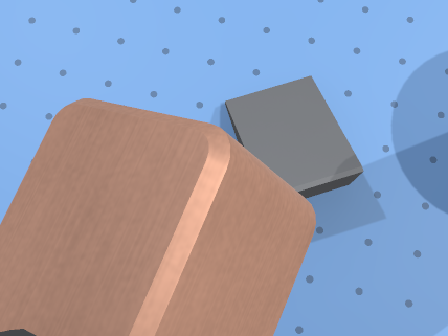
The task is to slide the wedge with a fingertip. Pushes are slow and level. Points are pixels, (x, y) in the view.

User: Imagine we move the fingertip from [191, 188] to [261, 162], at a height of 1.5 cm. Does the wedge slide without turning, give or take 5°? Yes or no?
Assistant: Yes
